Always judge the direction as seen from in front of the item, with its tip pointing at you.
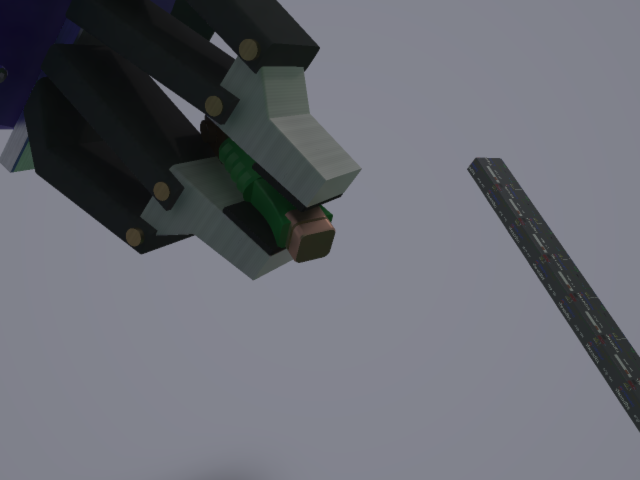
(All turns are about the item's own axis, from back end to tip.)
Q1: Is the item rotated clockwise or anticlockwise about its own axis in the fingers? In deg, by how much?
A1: 25.5° anticlockwise

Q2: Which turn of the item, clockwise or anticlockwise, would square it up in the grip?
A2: Clockwise

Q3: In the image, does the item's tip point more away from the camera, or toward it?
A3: Toward
